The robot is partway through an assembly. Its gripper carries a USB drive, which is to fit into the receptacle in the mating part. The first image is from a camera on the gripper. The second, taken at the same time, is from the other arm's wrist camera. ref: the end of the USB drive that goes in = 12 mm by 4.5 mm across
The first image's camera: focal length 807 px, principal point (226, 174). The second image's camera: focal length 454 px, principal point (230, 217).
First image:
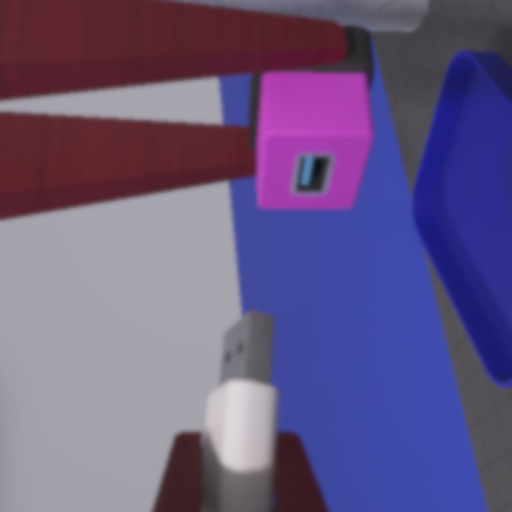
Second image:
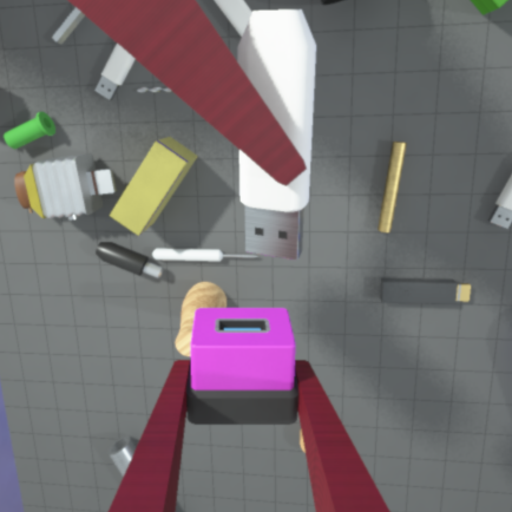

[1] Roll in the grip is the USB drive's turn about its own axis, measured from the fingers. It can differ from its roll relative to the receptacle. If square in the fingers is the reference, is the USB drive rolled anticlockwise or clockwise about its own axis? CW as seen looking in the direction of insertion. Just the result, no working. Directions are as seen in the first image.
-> Clockwise
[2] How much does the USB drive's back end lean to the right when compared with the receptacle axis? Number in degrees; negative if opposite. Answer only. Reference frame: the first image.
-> -5
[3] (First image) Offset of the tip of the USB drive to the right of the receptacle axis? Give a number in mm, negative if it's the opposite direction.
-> -12
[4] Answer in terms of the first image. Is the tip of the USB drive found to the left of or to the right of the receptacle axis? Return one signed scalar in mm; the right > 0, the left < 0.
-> -12
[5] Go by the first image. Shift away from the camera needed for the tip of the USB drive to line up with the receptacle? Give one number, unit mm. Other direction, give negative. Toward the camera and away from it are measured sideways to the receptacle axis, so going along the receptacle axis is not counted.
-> -5
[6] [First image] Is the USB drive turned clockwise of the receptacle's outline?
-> Yes.
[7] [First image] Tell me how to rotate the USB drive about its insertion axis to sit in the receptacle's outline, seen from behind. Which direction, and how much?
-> Counterclockwise, 22 degrees
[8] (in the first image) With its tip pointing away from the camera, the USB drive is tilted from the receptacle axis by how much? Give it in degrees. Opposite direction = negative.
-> +2
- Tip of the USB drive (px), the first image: (248, 323)
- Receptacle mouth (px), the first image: (312, 174)
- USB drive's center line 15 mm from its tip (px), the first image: (241, 410)
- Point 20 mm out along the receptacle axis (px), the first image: (319, 275)
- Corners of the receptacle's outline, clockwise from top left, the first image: (301, 155), (330, 155), (322, 191), (295, 191)
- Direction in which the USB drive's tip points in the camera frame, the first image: [0.09, -0.83, 0.55]
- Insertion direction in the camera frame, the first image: [0.00, -0.85, 0.52]
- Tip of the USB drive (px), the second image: (273, 252)
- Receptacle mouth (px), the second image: (242, 325)
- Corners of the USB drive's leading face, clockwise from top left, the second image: (251, 243), (302, 251), (297, 261), (244, 252)
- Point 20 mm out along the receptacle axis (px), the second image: (242, 256)
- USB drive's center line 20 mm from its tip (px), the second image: (274, 165)
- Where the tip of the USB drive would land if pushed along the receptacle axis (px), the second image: (270, 352)
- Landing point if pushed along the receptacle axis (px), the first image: (246, 192)
